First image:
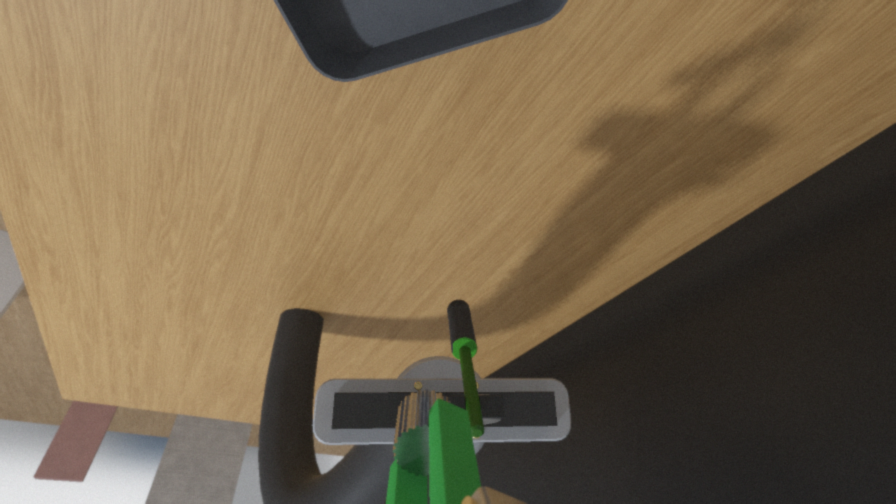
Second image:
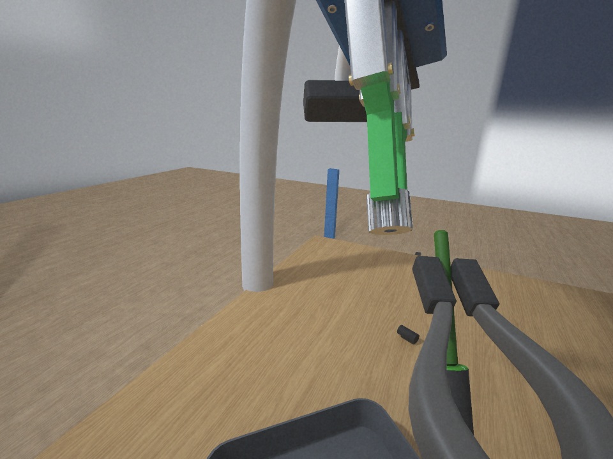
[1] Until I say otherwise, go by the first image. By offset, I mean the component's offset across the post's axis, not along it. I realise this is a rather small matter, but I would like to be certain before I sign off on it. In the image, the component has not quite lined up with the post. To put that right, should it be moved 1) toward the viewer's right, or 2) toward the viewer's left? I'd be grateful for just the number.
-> 1
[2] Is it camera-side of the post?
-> Yes.
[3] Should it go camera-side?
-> No.
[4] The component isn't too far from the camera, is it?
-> No, it isn't.
